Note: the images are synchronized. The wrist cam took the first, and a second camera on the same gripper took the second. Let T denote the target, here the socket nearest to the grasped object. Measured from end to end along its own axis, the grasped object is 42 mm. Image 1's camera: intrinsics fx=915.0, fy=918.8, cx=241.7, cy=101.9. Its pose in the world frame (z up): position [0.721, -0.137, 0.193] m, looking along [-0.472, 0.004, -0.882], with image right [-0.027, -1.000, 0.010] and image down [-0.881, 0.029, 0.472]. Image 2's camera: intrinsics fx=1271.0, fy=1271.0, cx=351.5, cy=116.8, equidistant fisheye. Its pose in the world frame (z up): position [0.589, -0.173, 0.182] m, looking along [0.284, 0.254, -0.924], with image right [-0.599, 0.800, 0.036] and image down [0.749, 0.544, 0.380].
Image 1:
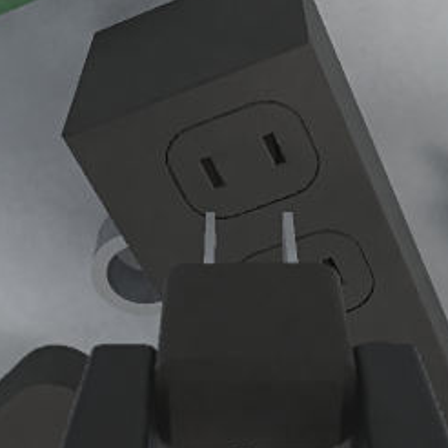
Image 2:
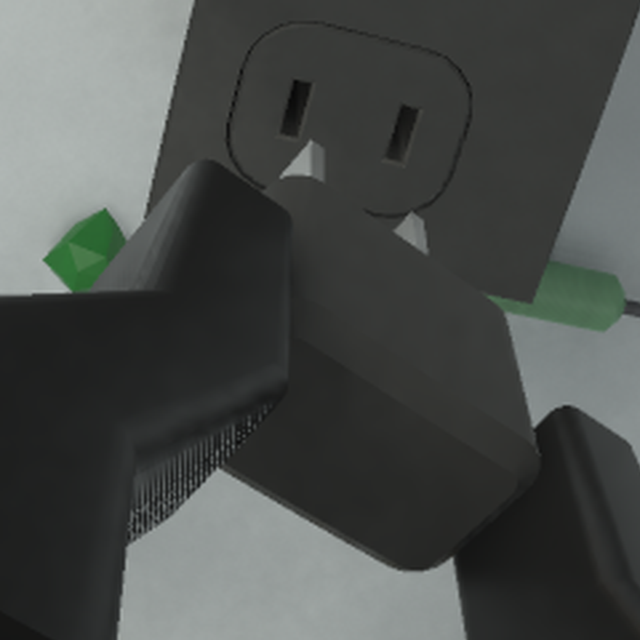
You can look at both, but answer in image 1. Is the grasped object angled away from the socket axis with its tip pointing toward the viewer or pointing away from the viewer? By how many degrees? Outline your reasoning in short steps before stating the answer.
Tip at (248, 226)
30 mm back along its center line: (253, 352)
If it were straight, that would be at (252, 355)
The difference has a component of 3.1 px toward the viewer
At about 5.48 px/mm, that's 3.1 / 5.48 = 0.6 mm
Its back end leans asin(0.6 / 30) = 1° that way, so its tip points away from the viewer
Final answer: 1° away
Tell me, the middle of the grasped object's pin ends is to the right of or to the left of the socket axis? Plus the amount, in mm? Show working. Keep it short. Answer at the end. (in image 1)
Tip at (248, 226), socket at (242, 162)
Gap along the axis ≈ 20.9 mm
Pushed straight in, it lands at (247, 160)
Its miss has a component of 4.3 px to the right
Scale that way ≈ 5.35 px/mm
Offset = 4.3 / 5.35 = 0.8 mm
Final answer: 0.8 mm right
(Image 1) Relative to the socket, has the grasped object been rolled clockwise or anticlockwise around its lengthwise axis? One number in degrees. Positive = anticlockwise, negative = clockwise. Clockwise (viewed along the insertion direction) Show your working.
Across its tip, its midline runs from (206, 226) to (291, 226)
Matched to the socket, that would run from (210, 240) to (288, 212)
So it's rolled about 24° clockwise
Final answer: -24
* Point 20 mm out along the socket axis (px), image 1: (244, 225)
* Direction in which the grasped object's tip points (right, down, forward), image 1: [-0.01, -0.45, 0.89]
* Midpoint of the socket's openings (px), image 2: (349, 123)
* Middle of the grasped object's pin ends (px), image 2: (348, 201)
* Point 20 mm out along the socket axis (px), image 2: (356, 199)
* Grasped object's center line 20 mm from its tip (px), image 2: (352, 306)
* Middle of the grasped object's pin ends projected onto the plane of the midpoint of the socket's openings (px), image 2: (342, 121)
